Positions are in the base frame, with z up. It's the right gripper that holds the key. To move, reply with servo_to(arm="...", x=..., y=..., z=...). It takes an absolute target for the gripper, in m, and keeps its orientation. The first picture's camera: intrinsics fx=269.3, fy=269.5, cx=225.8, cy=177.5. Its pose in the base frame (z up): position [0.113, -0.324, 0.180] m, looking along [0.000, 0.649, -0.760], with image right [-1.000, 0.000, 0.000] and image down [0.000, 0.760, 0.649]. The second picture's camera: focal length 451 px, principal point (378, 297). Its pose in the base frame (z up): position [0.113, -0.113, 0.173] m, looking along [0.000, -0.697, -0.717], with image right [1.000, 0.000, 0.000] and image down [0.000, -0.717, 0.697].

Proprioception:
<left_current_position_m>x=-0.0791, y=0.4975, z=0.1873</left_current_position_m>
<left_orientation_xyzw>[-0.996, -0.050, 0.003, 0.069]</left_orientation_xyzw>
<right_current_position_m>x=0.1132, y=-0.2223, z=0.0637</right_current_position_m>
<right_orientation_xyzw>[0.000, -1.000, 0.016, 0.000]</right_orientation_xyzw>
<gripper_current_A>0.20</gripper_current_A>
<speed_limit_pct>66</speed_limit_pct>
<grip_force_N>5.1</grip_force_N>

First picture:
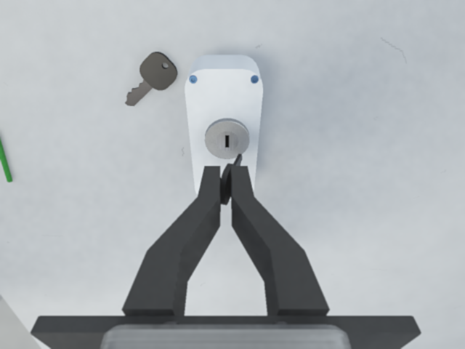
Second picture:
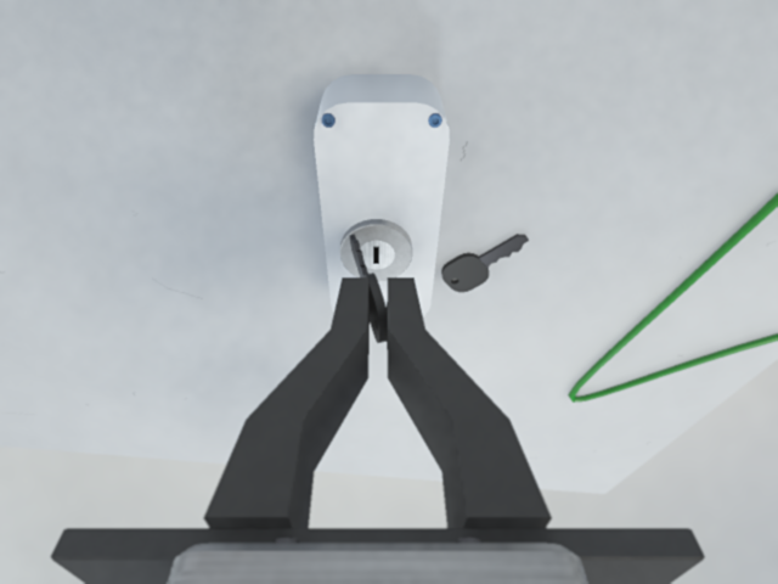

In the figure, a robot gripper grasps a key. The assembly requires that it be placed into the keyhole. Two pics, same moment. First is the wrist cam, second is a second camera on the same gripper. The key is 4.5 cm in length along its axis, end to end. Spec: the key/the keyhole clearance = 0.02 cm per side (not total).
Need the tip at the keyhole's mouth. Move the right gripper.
servo_to(arm="right", x=0.1224, y=-0.2336, z=0.0609)

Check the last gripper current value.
0.20 A
